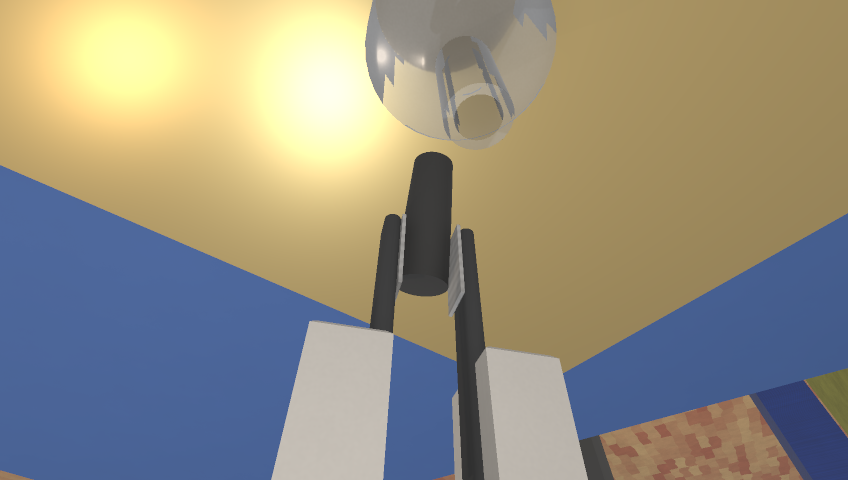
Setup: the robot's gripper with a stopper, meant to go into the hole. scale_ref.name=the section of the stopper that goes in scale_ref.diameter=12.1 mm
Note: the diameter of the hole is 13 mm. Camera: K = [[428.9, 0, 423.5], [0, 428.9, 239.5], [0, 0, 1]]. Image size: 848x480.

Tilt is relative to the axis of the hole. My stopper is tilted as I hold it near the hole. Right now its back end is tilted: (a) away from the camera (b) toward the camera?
a
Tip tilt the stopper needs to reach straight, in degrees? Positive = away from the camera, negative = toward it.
+16.6°
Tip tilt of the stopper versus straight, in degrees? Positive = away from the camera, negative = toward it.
-16.6°
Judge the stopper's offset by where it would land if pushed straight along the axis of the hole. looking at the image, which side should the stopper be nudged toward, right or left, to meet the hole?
right
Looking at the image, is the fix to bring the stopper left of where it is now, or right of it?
The fix is to bring it right.
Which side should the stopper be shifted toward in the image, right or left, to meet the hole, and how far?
Right, 14.2 mm
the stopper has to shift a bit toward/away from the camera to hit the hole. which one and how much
toward, 9.6 mm
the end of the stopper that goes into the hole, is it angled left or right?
right
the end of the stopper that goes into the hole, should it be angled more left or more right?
left
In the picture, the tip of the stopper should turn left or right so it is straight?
left
